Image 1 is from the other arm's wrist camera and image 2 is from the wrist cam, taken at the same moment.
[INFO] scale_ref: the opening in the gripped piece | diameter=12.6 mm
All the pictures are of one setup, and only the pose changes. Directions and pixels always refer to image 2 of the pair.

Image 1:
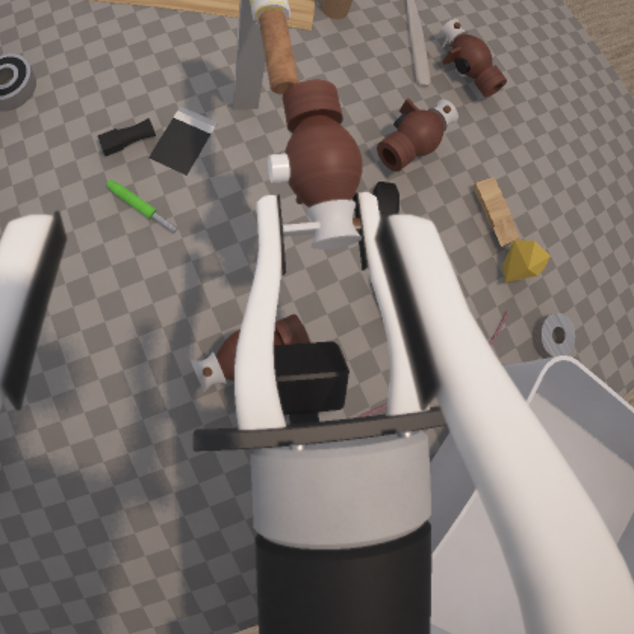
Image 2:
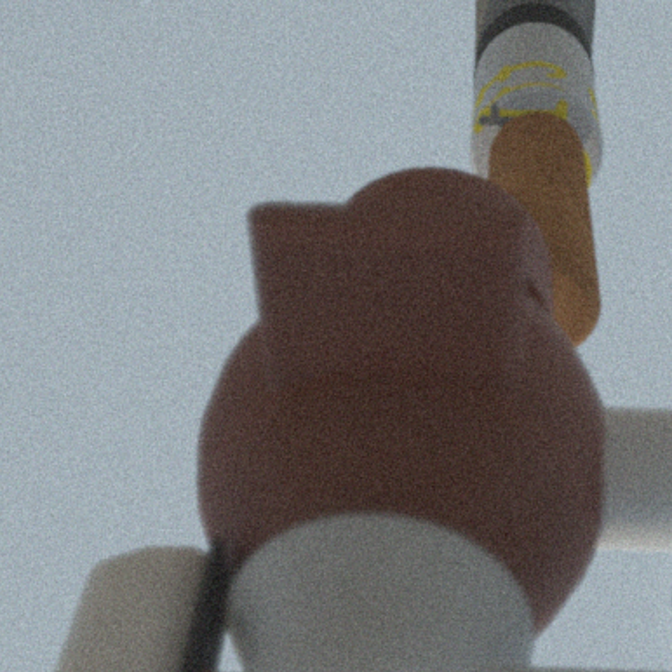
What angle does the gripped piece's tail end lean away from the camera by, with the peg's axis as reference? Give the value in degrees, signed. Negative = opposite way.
-2

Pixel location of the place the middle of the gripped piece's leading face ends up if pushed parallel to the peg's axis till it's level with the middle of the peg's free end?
[434, 277]

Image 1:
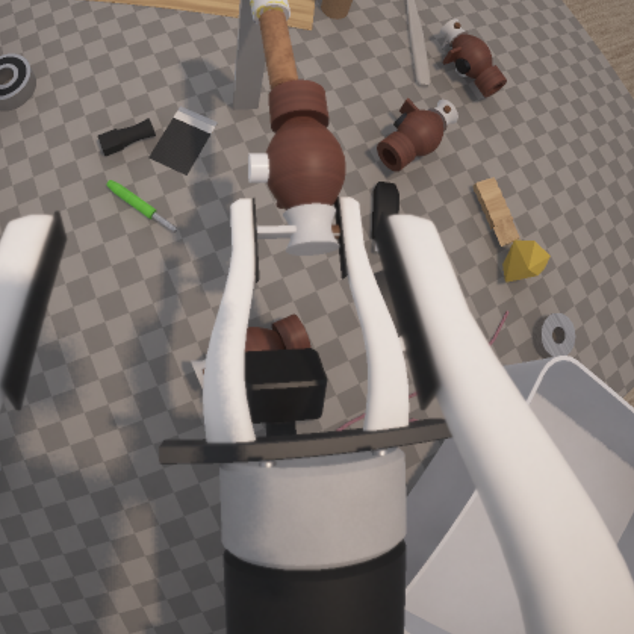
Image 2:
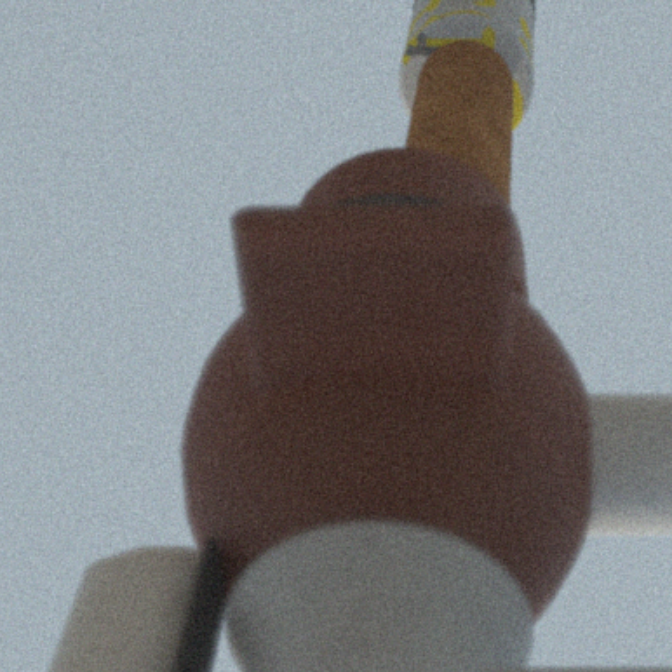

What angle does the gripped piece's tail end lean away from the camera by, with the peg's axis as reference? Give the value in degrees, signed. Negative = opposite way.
-1

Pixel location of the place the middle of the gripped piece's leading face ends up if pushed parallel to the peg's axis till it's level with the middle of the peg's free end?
[408, 242]

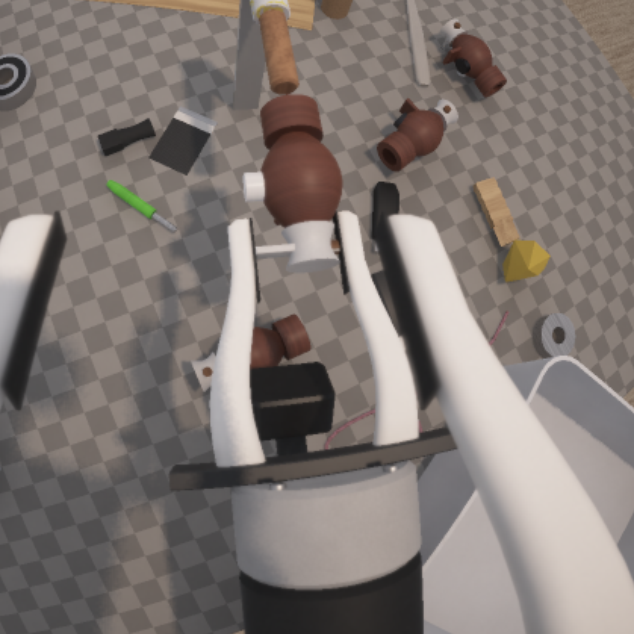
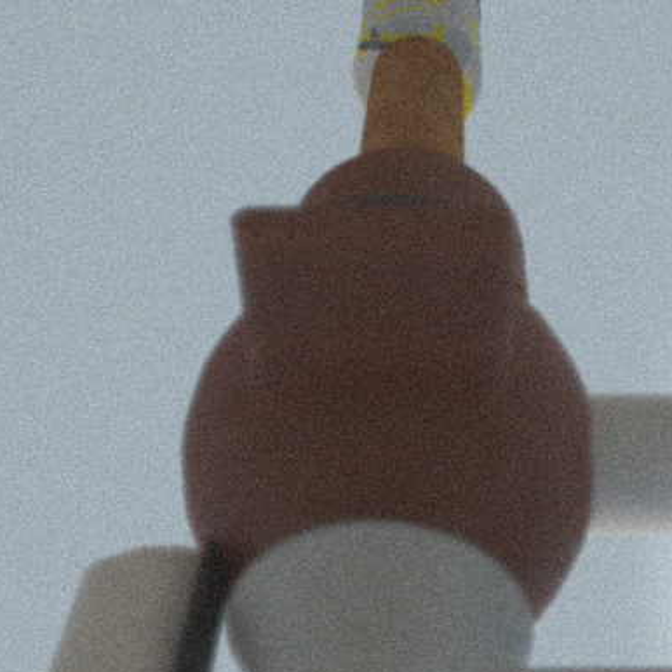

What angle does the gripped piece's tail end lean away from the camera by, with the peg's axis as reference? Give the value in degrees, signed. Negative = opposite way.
0

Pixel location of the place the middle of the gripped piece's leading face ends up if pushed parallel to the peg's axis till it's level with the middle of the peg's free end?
[408, 215]

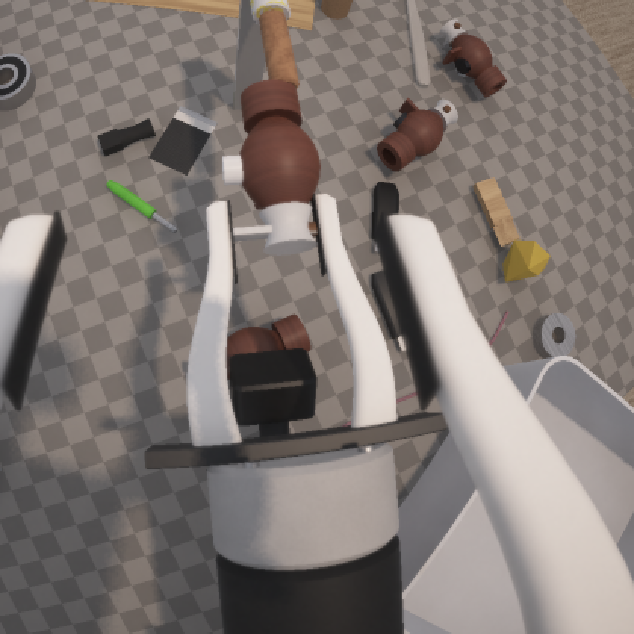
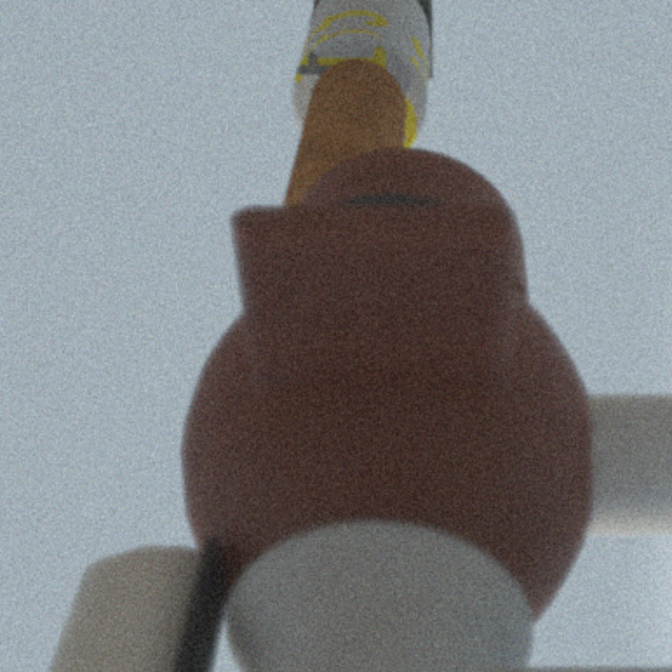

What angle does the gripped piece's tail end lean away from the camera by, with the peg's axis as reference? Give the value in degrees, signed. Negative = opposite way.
0

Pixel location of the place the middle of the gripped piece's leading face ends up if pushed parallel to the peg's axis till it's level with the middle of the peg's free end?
[406, 248]
